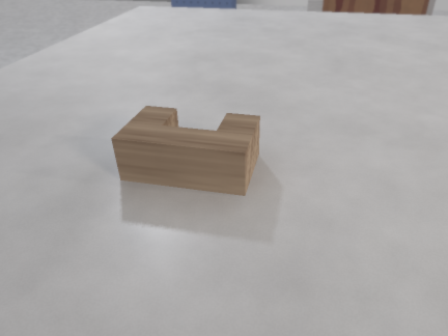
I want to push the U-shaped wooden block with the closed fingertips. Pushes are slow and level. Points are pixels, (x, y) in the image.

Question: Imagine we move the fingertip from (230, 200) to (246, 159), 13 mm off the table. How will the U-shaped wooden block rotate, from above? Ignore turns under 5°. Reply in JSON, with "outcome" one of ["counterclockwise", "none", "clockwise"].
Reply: {"outcome": "counterclockwise"}

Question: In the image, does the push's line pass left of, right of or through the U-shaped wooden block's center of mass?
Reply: Right of it

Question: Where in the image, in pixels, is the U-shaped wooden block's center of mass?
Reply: (189, 150)

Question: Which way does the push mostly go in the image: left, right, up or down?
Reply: up
